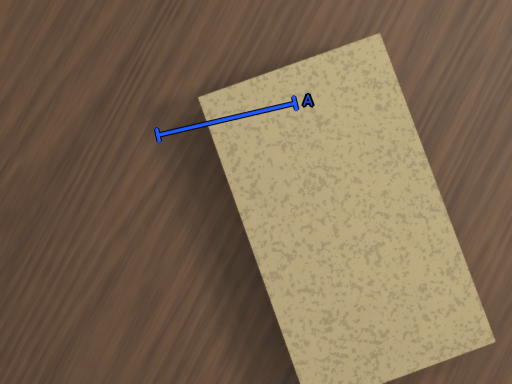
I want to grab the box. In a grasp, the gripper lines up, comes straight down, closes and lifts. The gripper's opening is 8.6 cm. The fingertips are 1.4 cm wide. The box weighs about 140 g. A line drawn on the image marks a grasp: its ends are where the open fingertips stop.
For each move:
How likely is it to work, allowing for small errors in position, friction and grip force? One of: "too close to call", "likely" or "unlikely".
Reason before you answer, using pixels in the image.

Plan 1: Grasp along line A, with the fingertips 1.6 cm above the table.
Open fingertips: (157, 135) and (295, 103)
Way in: a finger hits the box at (297, 87).
Answer: unlikely
